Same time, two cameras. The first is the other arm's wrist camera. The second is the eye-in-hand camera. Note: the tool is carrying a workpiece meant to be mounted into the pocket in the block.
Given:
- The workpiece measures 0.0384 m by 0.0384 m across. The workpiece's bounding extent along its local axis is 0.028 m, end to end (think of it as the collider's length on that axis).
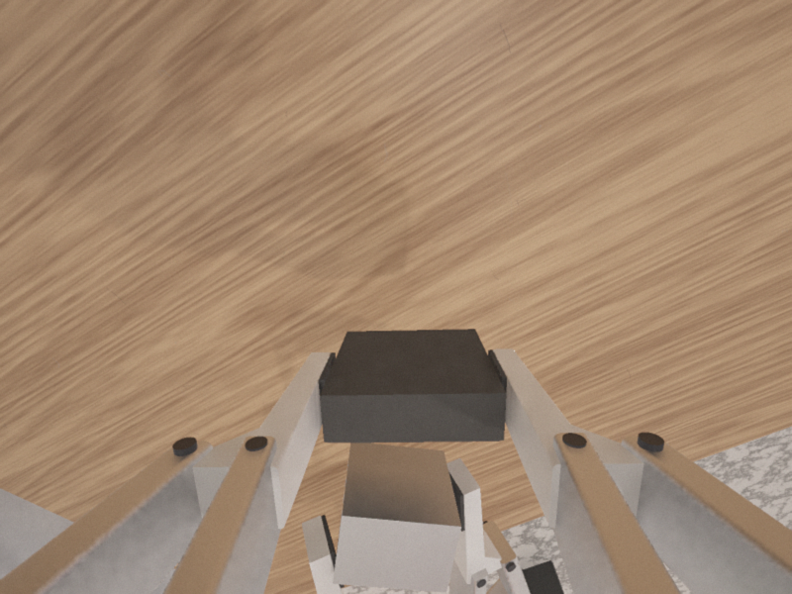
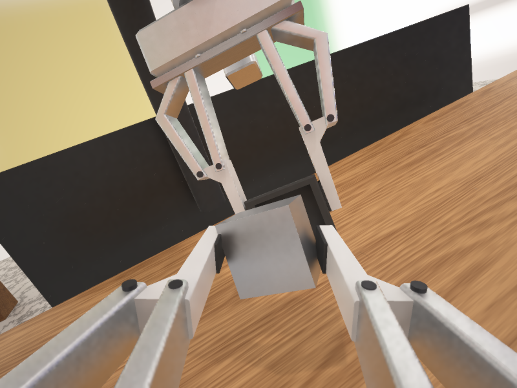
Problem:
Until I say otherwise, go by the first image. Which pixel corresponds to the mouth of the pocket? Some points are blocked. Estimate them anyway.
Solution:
(414, 401)
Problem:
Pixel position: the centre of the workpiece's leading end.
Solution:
(399, 478)
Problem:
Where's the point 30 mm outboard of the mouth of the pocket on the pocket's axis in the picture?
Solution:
(416, 476)
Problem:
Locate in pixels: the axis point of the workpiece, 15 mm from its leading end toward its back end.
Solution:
(393, 512)
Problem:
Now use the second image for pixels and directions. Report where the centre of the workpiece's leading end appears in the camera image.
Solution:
(278, 236)
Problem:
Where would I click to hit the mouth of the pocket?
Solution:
(292, 222)
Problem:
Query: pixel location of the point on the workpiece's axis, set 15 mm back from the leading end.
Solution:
(270, 245)
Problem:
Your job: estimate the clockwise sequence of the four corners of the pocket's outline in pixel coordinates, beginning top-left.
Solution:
(254, 205), (309, 184), (331, 240), (275, 259)
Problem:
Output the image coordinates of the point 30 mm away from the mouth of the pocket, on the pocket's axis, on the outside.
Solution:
(289, 233)
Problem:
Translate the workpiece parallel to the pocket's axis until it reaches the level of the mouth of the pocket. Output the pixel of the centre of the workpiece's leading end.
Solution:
(283, 225)
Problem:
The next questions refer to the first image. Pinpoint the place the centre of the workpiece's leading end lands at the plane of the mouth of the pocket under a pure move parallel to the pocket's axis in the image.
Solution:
(397, 402)
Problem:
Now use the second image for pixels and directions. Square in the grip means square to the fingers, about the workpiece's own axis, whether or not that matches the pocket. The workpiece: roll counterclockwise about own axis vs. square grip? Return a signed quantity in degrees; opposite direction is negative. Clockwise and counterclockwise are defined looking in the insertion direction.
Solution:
+19
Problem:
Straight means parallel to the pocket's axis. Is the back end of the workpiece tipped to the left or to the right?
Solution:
left
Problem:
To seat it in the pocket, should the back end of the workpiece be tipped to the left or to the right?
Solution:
right
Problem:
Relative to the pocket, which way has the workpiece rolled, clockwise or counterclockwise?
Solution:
clockwise
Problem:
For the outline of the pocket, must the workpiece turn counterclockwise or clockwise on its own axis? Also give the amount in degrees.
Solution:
counterclockwise, 4°
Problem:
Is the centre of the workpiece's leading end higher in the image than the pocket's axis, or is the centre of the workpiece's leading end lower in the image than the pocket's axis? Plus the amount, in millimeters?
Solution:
lower, 2 mm
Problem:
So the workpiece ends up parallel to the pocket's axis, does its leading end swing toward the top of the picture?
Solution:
no
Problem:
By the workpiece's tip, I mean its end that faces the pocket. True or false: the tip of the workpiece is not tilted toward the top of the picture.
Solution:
False
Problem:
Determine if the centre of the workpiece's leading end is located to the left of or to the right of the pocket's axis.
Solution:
left
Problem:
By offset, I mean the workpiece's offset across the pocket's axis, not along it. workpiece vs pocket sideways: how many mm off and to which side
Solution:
6 mm, left
